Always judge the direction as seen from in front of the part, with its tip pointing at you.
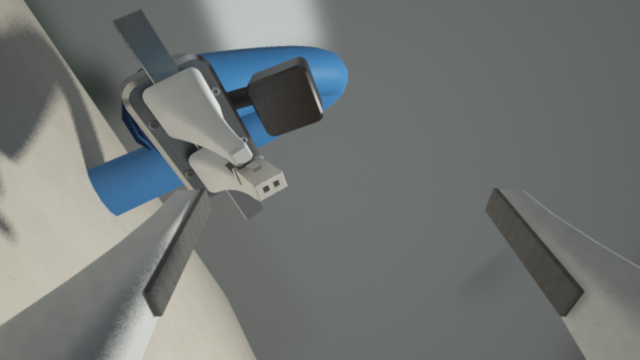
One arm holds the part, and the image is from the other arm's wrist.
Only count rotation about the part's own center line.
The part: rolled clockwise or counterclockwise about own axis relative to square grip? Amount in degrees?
clockwise, 7.3°
